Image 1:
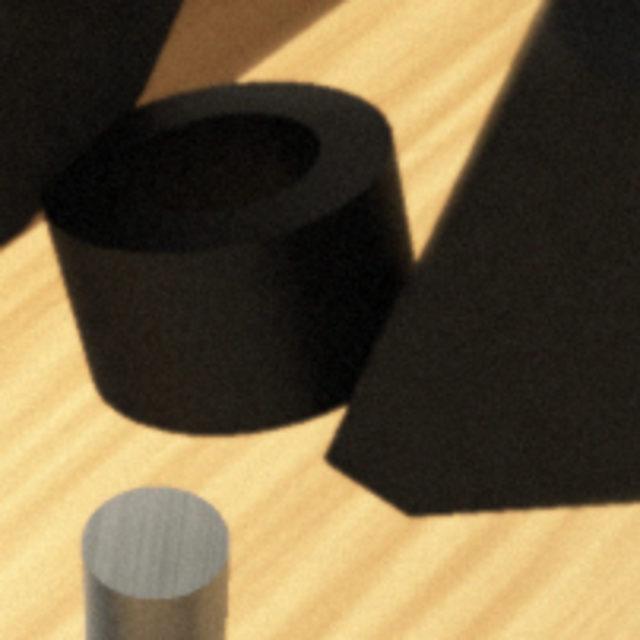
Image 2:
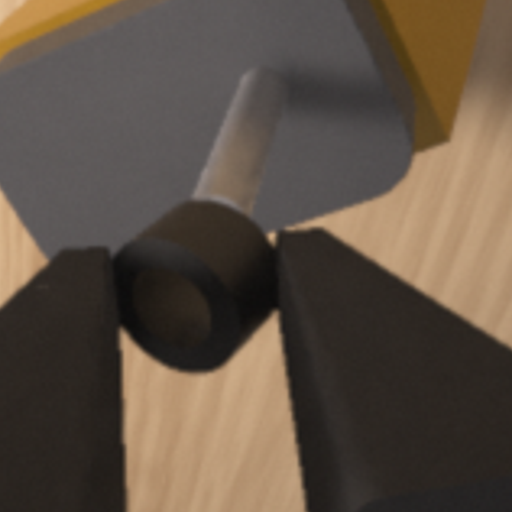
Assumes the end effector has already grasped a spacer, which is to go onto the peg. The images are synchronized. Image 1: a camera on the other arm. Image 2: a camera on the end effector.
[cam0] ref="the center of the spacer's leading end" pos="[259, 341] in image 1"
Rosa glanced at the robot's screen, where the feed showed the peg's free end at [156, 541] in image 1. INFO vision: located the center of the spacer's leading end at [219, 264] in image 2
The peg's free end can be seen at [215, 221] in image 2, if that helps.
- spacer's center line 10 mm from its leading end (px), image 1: [225, 194]
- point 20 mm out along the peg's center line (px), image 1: [157, 321]

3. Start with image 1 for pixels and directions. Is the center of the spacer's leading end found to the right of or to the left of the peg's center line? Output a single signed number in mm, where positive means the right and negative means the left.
6

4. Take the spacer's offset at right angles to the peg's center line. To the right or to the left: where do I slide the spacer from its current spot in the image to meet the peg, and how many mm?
To the left, 6 mm
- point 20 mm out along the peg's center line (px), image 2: [185, 302]

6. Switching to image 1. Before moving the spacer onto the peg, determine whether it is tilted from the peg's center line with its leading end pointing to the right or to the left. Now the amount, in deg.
13° right
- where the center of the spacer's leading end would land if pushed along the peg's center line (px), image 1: [250, 520]
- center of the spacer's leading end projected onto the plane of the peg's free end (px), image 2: [242, 198]

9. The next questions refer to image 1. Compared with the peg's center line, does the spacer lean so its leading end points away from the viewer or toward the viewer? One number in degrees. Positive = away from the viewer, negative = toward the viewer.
-14

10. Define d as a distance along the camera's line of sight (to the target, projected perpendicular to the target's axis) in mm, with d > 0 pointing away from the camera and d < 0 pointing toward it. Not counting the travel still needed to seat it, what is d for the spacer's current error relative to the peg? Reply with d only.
2

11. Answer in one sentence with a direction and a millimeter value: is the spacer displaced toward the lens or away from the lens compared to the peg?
It is displaced 2 mm away from the lens.
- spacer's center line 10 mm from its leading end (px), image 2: [179, 300]
